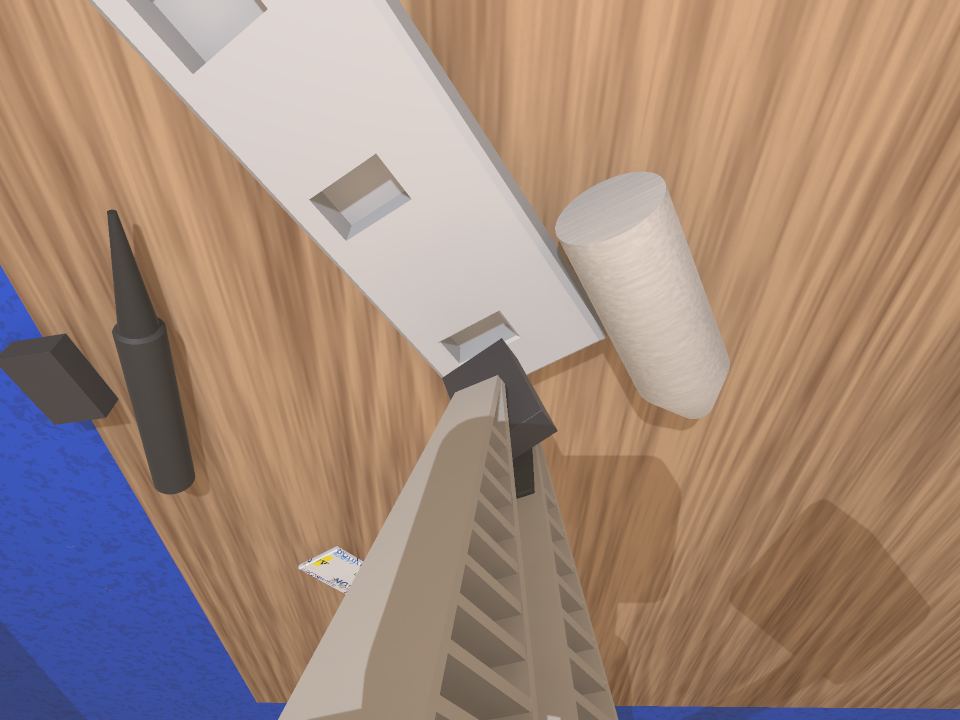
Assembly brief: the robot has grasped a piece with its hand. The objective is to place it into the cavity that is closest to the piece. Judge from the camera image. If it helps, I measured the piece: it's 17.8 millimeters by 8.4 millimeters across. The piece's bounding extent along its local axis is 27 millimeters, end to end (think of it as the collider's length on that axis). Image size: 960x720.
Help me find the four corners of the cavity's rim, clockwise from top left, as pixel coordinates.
[440, 343], [498, 313], [516, 336], [459, 365]
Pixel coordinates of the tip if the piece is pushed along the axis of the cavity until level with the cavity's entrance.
[480, 337]
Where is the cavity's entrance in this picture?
[478, 340]
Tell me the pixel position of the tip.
[480, 367]
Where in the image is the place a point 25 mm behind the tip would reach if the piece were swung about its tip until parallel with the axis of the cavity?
[479, 443]
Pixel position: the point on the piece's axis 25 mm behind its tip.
[512, 436]
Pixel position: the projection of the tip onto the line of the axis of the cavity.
[477, 371]
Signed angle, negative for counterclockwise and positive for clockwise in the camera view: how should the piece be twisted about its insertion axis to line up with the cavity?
-3°
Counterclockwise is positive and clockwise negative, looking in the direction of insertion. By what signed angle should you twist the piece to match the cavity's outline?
+3°
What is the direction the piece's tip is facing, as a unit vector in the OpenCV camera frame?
[-0.28, -0.58, 0.76]
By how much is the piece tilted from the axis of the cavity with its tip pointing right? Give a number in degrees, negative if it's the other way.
-17
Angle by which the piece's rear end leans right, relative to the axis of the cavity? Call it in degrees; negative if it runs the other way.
+17
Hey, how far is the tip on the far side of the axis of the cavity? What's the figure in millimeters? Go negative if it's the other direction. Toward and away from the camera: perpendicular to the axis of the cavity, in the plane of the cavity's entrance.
-1.1
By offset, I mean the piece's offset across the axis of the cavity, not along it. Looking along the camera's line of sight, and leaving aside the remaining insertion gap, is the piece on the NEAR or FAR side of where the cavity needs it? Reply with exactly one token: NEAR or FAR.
NEAR
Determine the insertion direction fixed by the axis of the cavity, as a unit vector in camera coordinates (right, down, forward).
[0.00, -0.65, 0.76]
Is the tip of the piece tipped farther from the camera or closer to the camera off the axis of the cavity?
Farther
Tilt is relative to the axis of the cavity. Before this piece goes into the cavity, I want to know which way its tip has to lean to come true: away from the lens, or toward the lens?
Toward the lens
